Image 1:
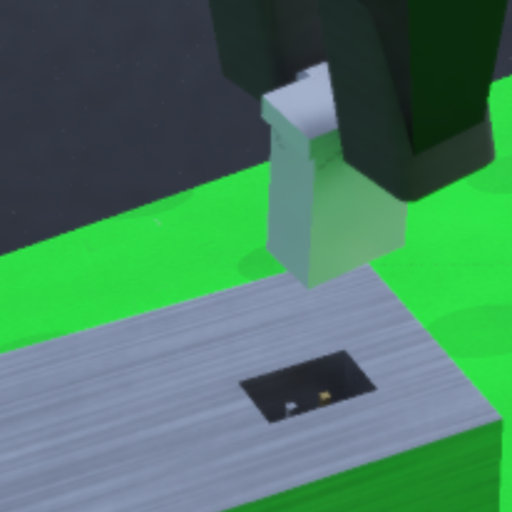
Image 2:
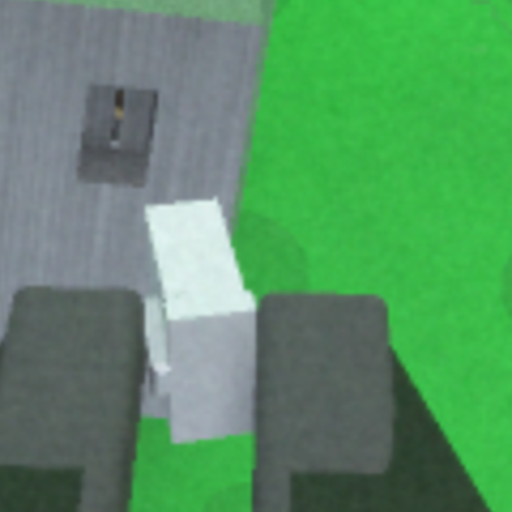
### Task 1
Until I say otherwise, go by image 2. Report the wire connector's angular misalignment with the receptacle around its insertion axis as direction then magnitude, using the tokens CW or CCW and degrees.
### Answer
CCW 9
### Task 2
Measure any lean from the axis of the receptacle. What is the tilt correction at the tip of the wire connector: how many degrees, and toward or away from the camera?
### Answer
2° away from the camera
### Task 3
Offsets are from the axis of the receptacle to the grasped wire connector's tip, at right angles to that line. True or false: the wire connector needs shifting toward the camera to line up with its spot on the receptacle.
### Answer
True
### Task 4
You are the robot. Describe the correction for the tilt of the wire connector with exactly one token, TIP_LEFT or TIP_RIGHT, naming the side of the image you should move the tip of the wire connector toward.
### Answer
TIP_RIGHT
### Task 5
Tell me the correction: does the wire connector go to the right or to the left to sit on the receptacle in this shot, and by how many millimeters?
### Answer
To the left, 5 millimeters
